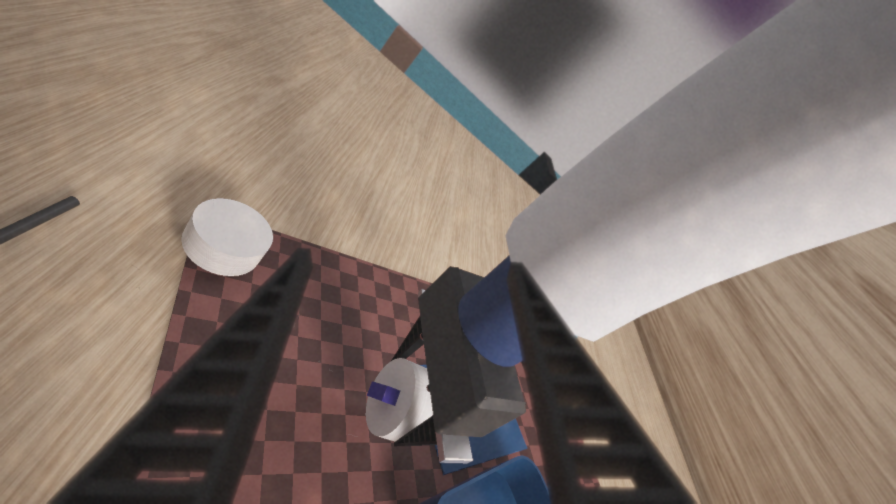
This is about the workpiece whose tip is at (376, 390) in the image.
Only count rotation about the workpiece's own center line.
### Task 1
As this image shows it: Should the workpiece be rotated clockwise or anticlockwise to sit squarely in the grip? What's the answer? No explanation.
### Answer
Anticlockwise
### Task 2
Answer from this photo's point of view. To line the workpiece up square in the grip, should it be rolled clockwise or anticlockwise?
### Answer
Anticlockwise
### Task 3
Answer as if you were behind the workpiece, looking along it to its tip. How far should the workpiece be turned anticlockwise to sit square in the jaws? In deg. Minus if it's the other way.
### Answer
-31.8
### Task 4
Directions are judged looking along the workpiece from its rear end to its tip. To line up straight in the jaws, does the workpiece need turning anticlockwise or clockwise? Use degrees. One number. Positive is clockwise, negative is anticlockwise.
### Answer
+31.8
